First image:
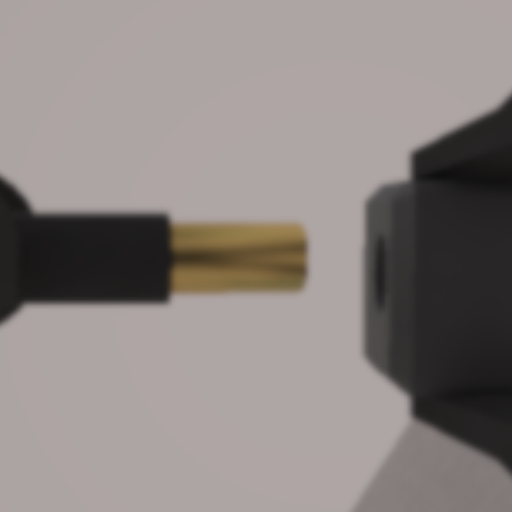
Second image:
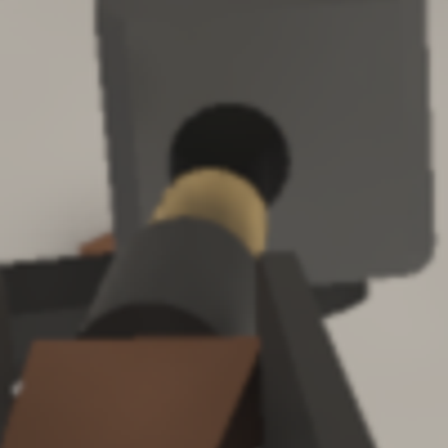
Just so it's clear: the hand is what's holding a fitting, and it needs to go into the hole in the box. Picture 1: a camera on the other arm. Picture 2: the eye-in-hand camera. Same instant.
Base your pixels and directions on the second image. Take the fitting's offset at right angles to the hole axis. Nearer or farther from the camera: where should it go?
nearer
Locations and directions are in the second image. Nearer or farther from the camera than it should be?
farther
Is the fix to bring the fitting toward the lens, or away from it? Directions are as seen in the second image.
Toward the lens, 2 mm.
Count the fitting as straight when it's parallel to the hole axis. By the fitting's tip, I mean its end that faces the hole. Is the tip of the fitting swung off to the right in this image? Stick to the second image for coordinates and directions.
Yes.
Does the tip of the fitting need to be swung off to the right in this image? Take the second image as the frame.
No.
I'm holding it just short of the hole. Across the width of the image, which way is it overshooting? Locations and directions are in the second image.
To the left.
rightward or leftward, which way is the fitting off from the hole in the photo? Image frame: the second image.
leftward
